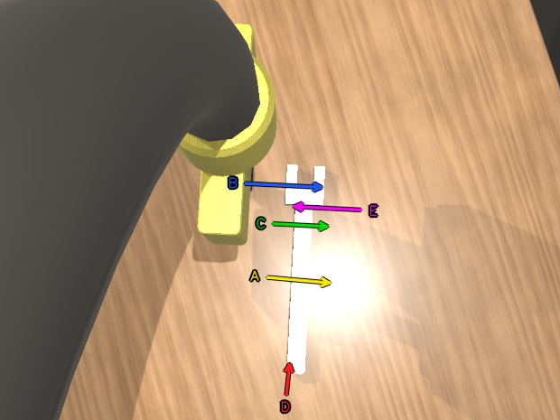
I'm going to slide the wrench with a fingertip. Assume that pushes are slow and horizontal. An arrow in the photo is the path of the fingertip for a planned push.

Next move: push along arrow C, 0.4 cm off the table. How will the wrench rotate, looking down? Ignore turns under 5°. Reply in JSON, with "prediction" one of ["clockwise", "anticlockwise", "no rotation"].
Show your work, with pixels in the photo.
The push goes from (273, 223) to (326, 226).
In the photo, it goes mostly right.
The center of mass is at (301, 258).
The push's line passes above the center of mass.
Pushing right, above the center of mass, turns it clockwise.
Answer: {"prediction": "clockwise"}
